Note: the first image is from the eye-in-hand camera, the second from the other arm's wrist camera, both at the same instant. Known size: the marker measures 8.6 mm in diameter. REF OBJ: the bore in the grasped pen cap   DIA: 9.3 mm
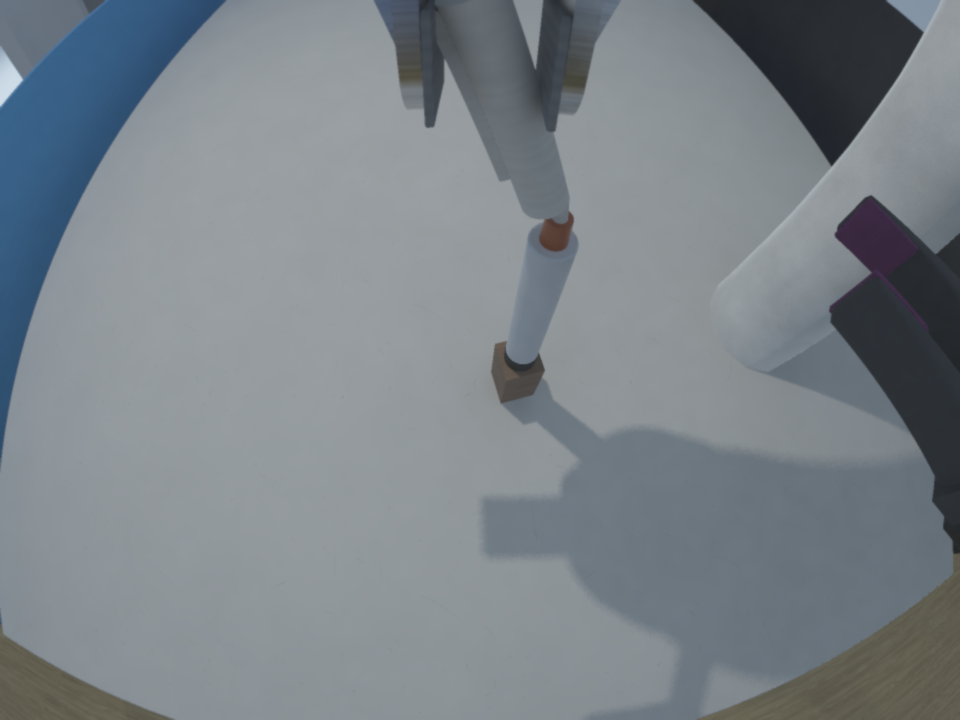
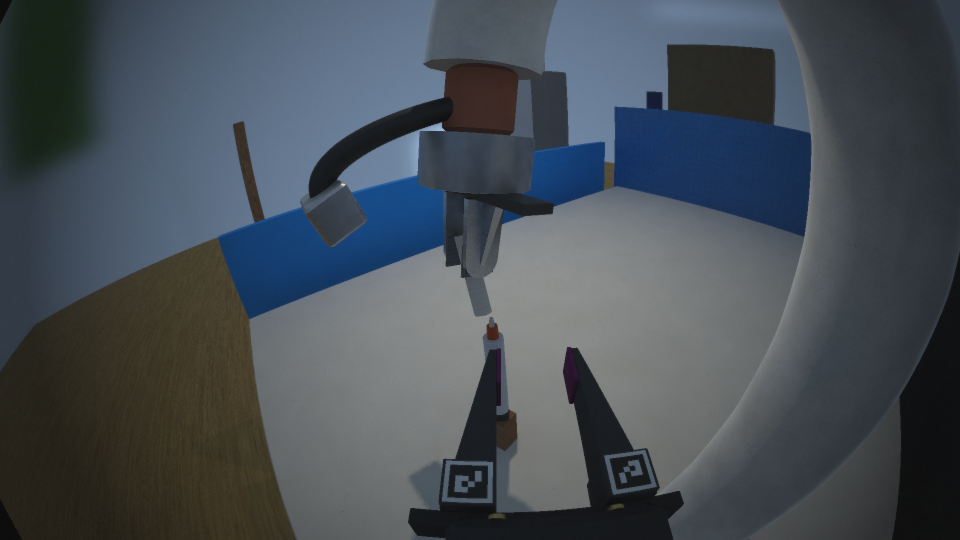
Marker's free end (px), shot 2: (491, 318)
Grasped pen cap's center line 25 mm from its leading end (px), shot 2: (474, 278)
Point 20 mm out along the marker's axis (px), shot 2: (488, 292)
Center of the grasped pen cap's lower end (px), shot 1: (545, 201)
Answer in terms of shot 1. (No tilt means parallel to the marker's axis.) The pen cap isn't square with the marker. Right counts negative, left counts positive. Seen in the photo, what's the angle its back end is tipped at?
20°
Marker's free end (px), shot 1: (564, 201)
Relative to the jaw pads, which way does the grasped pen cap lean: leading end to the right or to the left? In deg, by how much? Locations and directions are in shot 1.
20° right
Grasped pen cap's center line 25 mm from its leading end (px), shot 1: (519, 121)
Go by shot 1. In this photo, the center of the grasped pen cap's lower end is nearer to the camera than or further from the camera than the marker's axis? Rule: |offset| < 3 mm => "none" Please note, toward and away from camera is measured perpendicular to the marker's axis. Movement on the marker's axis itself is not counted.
Nearer
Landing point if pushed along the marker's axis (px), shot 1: (544, 207)
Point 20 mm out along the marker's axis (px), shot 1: (580, 141)
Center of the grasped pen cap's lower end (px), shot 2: (483, 313)
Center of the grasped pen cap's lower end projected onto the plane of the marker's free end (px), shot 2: (483, 316)
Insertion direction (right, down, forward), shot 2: [0.07, 0.90, 0.44]
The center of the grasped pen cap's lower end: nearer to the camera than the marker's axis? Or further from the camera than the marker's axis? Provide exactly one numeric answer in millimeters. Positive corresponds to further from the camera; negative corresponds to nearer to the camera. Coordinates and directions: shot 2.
+3.3
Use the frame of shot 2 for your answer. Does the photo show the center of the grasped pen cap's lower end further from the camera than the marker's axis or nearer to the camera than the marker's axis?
Further
